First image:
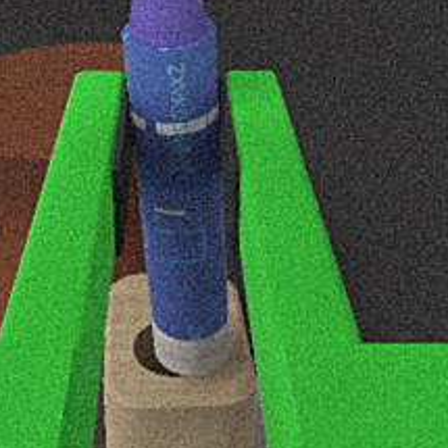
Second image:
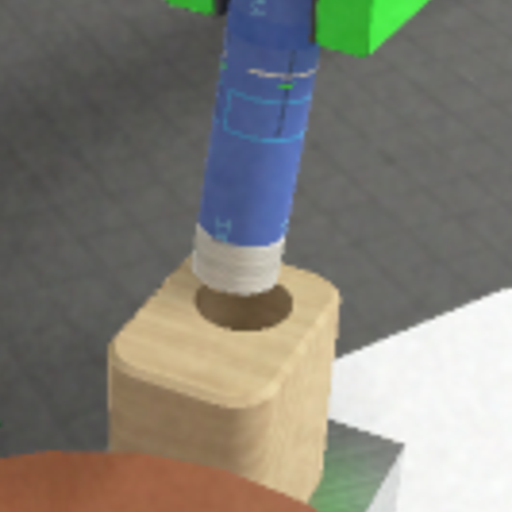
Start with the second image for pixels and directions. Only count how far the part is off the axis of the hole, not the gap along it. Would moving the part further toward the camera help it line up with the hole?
Yes
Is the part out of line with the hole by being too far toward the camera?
No
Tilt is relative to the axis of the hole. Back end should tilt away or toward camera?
toward
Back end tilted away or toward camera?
away
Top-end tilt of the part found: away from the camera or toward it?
The top end is tilted 5° away from the camera.
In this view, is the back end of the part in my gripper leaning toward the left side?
No
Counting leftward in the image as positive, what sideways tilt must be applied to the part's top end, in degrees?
6°
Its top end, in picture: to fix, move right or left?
left
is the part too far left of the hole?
yes
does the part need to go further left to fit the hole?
no
